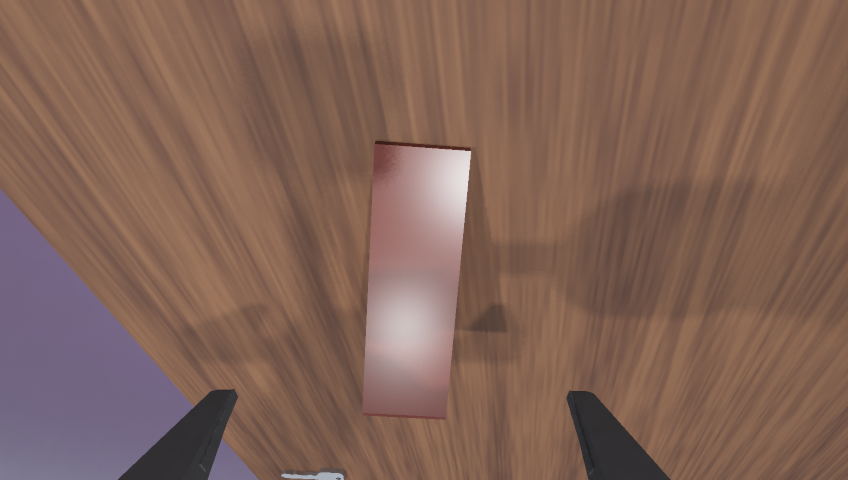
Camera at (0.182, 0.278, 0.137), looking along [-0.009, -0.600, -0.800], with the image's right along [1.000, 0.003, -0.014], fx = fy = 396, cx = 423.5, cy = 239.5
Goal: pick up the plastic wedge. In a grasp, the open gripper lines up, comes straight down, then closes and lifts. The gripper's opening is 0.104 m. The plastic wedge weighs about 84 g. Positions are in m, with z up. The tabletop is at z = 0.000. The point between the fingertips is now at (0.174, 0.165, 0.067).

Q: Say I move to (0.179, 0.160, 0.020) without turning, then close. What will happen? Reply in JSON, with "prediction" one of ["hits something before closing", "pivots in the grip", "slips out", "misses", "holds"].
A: {"prediction": "holds"}

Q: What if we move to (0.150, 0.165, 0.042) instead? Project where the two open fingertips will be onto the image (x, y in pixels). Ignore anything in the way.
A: (198, 330) and (482, 331)

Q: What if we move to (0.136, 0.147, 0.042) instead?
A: (178, 359) and (441, 359)

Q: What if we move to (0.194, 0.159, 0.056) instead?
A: (313, 374) and (615, 375)

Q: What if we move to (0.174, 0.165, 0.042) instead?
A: (263, 331) and (548, 332)
